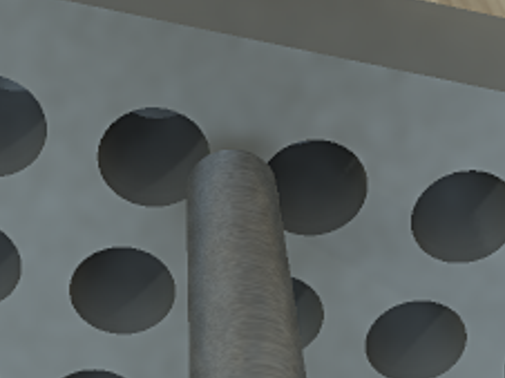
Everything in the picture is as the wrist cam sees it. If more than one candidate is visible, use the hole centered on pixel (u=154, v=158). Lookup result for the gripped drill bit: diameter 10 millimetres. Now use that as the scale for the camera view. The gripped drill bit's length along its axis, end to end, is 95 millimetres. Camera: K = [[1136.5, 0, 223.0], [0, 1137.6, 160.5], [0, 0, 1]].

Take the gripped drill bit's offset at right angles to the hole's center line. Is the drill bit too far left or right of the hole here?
right
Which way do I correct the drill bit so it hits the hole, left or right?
left
